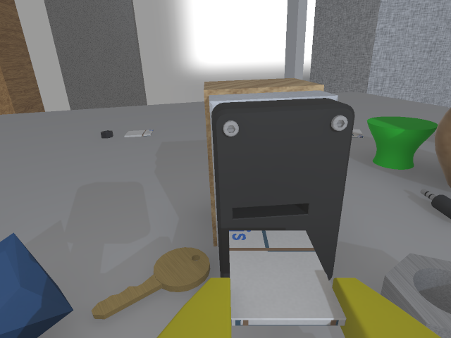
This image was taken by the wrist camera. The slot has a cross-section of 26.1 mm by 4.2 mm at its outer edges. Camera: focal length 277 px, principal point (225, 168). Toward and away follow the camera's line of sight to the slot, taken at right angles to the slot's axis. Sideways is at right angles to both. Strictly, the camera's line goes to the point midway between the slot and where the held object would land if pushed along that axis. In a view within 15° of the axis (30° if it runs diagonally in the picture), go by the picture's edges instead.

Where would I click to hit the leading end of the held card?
(267, 232)
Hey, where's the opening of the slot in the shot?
(270, 211)
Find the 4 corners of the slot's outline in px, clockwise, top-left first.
(232, 208), (308, 203), (307, 214), (233, 219)
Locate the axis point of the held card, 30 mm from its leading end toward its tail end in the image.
(286, 314)
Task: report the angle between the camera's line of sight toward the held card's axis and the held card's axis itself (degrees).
36°
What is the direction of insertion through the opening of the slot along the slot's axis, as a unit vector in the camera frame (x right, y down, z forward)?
[-0.06, -0.37, 0.93]
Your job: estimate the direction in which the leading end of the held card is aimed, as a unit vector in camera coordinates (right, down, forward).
[0.00, -0.37, 0.93]
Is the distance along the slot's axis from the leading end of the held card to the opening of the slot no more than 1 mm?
No
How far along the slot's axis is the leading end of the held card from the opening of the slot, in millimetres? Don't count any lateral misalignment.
8.7 mm
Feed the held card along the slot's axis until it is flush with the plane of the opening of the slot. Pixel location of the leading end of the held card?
(261, 218)
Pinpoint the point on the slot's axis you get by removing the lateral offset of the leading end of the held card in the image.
(276, 225)
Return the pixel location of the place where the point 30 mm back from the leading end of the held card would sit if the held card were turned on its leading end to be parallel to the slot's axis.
(295, 314)
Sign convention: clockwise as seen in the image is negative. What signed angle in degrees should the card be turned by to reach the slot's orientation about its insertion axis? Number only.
2
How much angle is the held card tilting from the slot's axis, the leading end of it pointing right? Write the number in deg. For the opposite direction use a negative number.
+3
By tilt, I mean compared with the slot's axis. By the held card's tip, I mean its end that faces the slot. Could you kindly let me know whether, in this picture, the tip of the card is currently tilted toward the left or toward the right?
The tip is tilted toward the right.
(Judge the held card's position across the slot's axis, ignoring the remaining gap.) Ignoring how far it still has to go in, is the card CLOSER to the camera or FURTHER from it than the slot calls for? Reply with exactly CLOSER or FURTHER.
FURTHER
